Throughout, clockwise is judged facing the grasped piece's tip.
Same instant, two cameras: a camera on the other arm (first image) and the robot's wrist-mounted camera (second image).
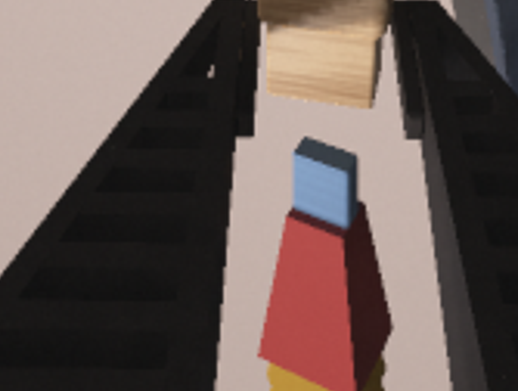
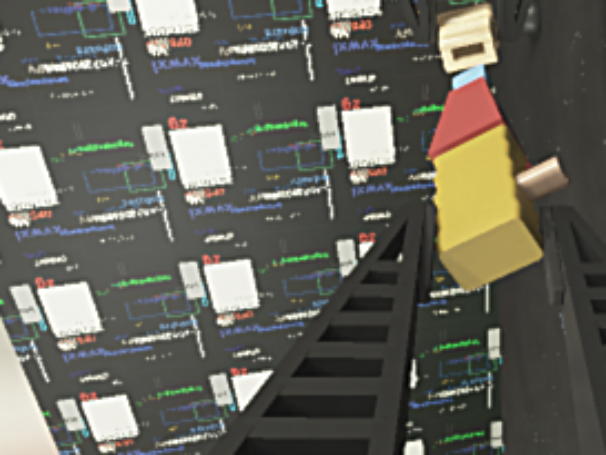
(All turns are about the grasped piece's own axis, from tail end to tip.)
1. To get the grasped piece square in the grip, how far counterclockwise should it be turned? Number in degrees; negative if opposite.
30
